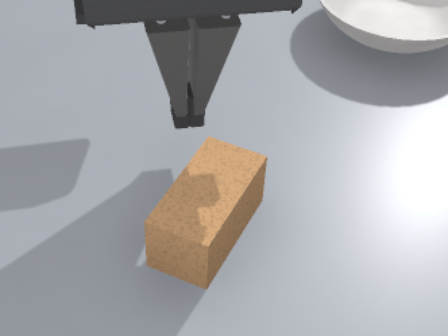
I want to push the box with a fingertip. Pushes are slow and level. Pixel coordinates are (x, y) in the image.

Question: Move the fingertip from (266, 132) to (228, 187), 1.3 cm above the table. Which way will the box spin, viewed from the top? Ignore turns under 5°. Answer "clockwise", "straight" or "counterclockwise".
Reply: straight
